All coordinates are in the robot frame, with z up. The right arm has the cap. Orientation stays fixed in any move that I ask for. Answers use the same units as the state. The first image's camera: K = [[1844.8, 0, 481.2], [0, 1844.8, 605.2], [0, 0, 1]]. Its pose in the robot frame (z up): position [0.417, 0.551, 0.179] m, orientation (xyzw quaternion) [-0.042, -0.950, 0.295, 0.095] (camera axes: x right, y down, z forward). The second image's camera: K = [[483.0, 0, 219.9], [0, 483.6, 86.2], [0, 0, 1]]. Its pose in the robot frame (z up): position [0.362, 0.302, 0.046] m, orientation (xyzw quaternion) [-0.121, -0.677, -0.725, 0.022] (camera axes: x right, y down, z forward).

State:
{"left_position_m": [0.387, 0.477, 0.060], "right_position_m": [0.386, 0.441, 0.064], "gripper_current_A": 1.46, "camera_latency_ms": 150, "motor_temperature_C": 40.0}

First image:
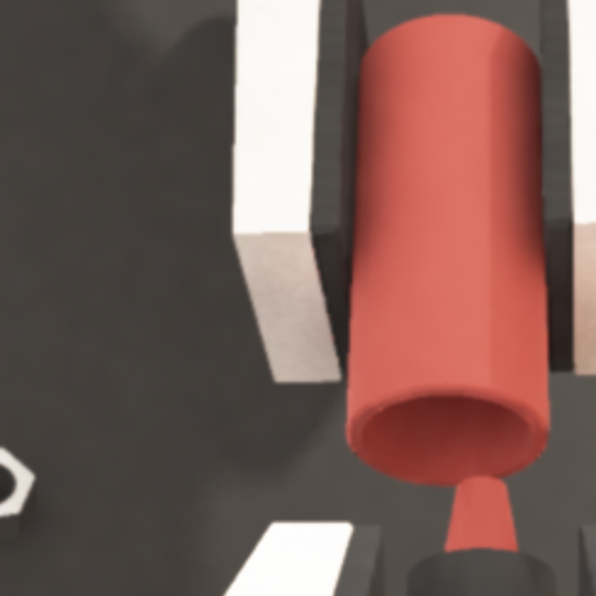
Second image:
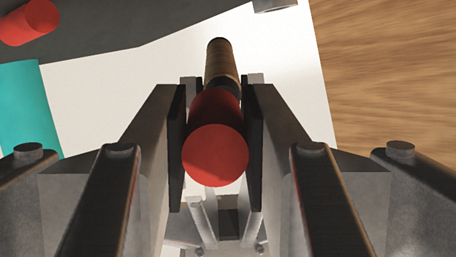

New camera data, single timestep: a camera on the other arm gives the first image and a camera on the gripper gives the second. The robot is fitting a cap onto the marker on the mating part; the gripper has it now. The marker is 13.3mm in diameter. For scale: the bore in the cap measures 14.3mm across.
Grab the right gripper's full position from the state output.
[0.386, 0.441, 0.064]
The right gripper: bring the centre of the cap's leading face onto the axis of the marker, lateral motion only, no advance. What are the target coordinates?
[0.383, 0.441, 0.065]
